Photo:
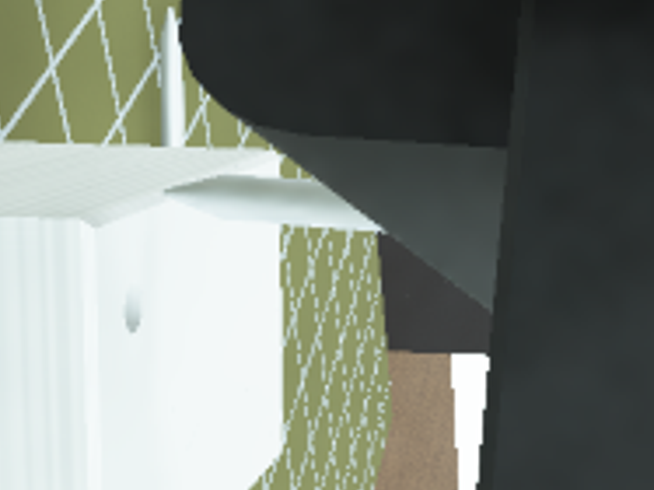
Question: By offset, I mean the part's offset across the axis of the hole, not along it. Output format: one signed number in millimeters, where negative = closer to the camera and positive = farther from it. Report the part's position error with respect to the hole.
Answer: 3.5

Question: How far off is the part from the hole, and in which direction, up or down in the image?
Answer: 10.1 mm up

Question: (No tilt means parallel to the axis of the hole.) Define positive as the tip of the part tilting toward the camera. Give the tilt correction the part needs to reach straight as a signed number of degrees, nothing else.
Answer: 12.4

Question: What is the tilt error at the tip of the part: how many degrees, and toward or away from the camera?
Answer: 12.4° away from the camera

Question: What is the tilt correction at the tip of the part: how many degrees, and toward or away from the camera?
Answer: 12.4° toward the camera

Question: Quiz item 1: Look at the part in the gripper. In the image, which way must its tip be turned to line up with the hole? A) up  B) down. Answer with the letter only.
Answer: B
